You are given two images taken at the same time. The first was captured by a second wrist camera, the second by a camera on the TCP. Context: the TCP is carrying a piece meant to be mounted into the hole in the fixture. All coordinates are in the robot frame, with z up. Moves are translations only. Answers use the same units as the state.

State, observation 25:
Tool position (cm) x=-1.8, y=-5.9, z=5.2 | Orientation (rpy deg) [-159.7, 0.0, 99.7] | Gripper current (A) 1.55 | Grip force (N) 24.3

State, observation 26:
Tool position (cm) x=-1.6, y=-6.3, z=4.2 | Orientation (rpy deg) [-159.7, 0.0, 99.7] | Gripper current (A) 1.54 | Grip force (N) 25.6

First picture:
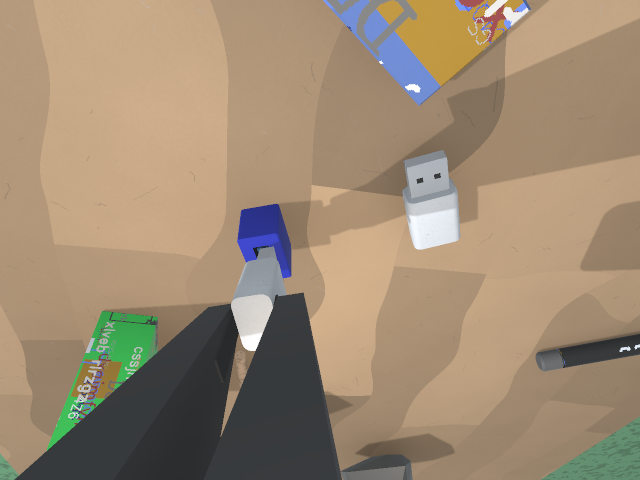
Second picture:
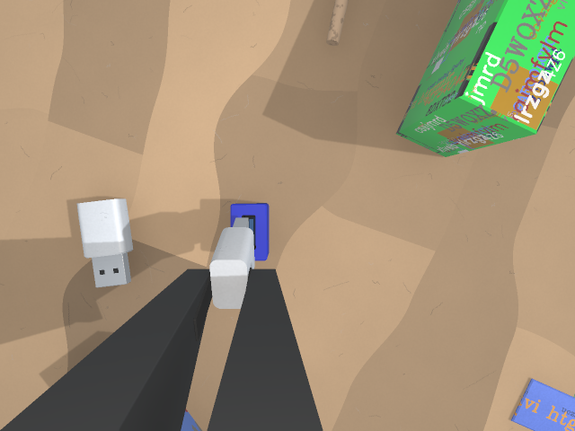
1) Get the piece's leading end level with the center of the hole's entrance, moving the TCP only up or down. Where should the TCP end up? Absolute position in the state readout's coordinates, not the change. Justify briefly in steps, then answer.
Now at x=-1.6, y=-6.3, z=4.2
Move by x=0.0, y=0.0, z=-0.2
x: -1.6 + 0.0 = -1.6
y: -6.3 + 0.0 = -6.3
z: 4.2 - 0.2 = 4.0
Answer: x=-1.6, y=-6.3, z=4.0

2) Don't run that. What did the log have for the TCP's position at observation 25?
x=-1.8, y=-5.9, z=5.2

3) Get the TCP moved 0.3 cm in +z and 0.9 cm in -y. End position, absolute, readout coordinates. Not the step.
x=-1.6, y=-7.2, z=4.5
